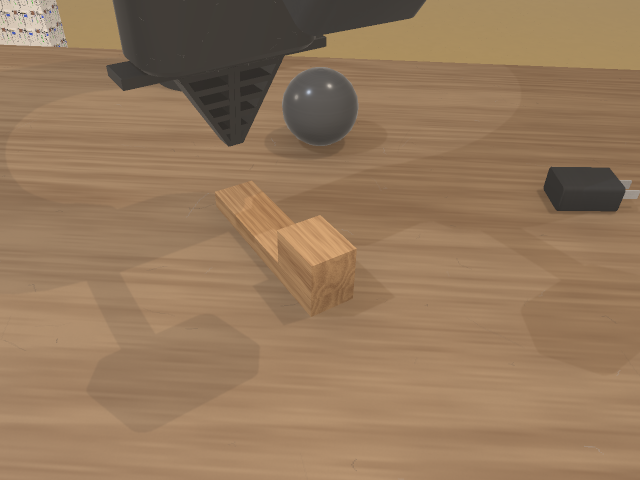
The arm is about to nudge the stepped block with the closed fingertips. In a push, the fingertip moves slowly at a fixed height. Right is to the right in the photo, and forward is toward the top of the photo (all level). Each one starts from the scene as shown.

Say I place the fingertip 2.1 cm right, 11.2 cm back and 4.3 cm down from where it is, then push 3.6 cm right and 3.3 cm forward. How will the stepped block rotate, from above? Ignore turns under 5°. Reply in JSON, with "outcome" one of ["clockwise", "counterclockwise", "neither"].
{"outcome": "counterclockwise"}

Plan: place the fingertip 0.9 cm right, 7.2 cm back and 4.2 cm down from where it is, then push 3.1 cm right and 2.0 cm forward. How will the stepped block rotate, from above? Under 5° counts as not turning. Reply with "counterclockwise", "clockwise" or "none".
counterclockwise

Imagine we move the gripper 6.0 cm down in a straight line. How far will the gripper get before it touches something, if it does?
About 4.6 cm
